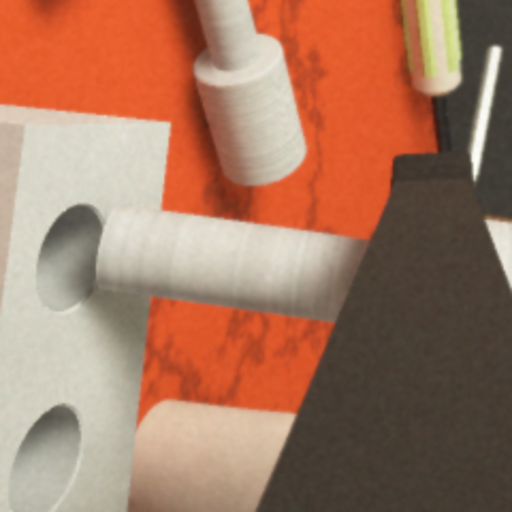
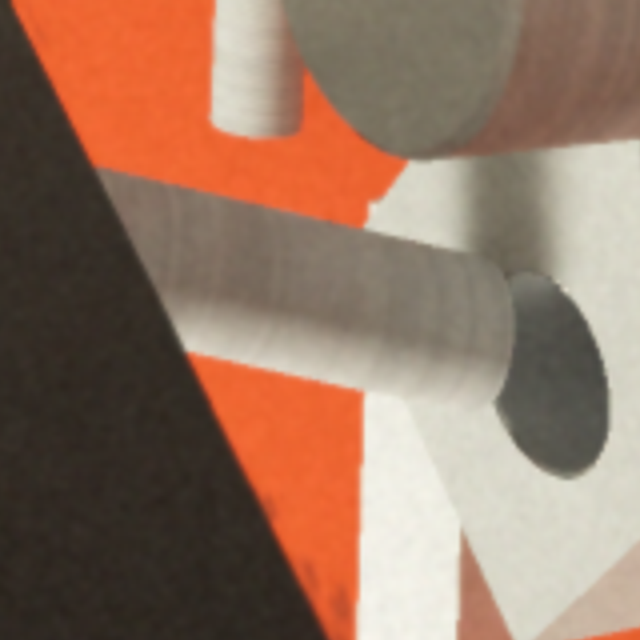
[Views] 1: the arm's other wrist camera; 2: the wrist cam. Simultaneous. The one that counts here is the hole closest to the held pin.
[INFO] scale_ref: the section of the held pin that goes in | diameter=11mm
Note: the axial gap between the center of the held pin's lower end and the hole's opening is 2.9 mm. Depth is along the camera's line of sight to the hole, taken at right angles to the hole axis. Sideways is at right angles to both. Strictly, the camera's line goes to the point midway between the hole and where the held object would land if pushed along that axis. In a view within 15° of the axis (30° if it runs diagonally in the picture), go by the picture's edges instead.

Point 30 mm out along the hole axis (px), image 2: (175, 426)
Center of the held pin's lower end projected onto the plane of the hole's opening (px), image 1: (94, 243)
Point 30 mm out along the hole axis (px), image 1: (276, 291)
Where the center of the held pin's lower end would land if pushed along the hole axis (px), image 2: (506, 329)
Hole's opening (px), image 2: (541, 371)
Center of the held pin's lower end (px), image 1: (111, 246)
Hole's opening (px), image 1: (73, 258)
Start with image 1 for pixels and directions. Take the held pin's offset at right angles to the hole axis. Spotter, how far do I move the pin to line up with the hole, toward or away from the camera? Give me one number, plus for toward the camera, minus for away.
+3.6 mm
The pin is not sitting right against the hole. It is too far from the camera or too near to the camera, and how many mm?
Too far from the camera, by 3.6 mm.
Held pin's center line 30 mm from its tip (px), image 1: (331, 277)
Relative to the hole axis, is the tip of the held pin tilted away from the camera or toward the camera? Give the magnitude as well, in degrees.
Toward, 18.5 degrees
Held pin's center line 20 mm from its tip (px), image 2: (223, 276)
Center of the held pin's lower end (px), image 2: (474, 334)
